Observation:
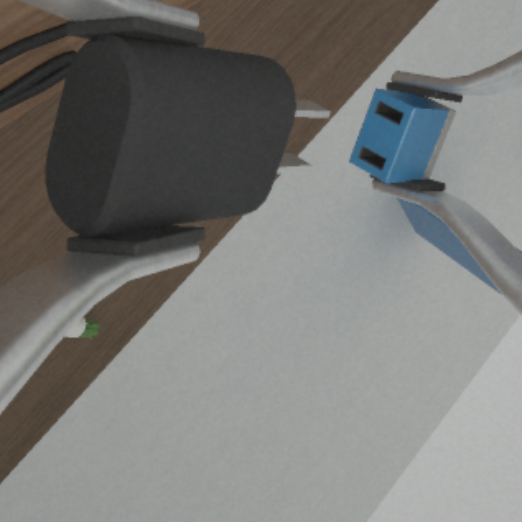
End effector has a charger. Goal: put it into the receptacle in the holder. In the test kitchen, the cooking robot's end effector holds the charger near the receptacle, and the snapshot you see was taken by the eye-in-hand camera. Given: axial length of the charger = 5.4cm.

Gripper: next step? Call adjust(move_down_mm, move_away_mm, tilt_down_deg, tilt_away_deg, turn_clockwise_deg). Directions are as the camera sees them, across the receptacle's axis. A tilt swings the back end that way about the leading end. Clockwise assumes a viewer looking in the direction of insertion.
adjust(-0.1, 0.2, 0, 0, 0)

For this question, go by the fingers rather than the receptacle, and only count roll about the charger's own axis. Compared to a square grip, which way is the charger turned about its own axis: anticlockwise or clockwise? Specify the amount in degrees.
24.2 degrees clockwise

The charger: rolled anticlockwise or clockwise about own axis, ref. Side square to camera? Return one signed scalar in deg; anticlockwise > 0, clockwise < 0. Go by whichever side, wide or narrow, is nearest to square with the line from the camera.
-24.3
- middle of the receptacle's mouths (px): [380, 135]
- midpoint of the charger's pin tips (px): [310, 135]
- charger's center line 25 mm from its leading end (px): [226, 136]
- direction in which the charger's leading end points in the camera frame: [0.55, -0.01, 0.83]
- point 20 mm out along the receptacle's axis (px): [333, 135]
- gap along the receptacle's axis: 28.6 mm
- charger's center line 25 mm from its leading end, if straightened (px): [226, 135]
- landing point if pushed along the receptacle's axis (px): [380, 136]
